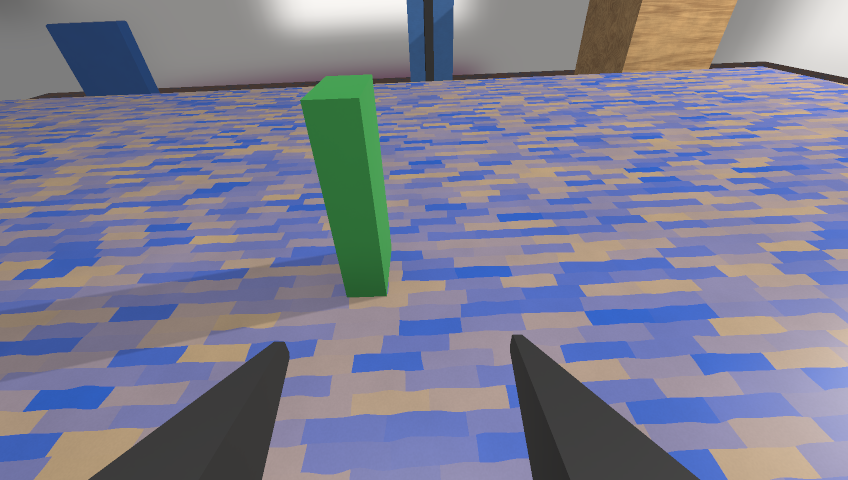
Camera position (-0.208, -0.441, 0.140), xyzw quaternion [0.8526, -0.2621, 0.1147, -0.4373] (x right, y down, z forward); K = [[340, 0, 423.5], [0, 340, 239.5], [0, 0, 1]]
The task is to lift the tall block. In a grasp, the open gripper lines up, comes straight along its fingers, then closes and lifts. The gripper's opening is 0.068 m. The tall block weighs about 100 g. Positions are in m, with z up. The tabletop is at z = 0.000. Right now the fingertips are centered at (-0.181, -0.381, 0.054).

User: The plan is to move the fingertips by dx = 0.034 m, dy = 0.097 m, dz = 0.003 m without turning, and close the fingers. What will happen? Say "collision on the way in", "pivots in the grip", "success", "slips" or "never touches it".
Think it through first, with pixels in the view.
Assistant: Open fingertips: (300, 188) and (426, 184)
Their height above the table: 0.056 m
Way in: clear.
The fingers overlap it by 0.027 m from their tips.
Width at the pads: 0.022 m
Once gripped, the pads press on it head-on.
Weight: about 100 g
Center of mass: (358, 194)
The pads can hold that.
Answer: success

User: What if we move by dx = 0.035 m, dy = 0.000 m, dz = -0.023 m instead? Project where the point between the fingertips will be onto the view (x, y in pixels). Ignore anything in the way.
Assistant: (482, 337)

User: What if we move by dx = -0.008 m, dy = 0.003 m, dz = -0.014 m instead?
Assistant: (375, 378)
